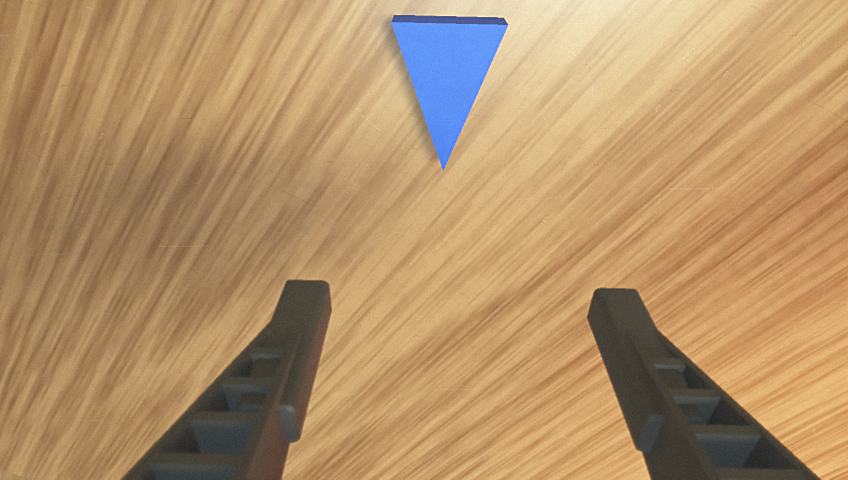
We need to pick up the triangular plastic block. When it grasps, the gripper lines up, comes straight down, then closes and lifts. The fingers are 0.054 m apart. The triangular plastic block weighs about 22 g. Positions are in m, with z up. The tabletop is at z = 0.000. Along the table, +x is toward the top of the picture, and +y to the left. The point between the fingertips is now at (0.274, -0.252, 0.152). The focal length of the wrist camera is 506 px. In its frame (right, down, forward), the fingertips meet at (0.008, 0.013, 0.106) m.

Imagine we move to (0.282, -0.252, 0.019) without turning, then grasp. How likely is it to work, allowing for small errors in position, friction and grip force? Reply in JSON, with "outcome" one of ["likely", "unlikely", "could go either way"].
{"outcome": "unlikely"}
